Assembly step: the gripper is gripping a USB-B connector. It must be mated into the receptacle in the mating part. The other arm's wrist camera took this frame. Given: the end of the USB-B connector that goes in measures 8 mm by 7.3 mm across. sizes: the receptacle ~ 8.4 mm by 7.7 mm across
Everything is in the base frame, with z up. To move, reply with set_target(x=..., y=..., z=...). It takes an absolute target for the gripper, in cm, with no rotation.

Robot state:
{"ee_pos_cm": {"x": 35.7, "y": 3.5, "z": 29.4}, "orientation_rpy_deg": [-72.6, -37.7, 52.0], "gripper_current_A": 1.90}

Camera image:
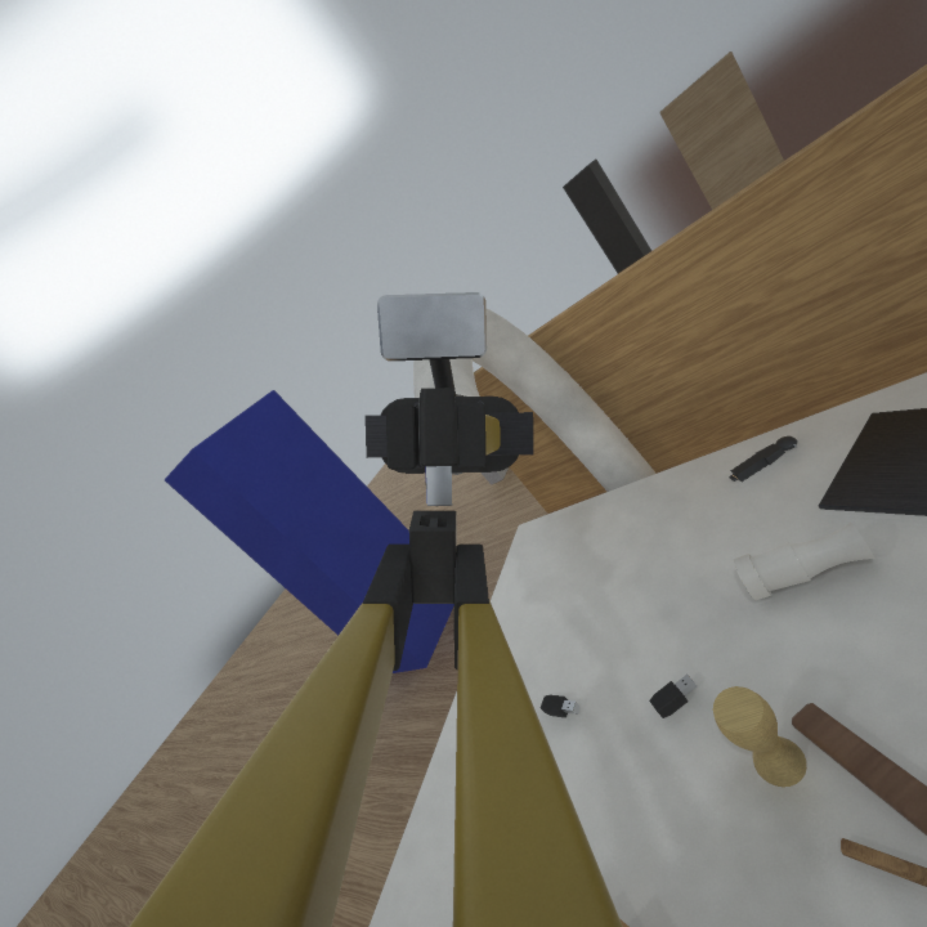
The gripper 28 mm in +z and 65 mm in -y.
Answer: set_target(x=35.7, y=-3.0, z=32.2)
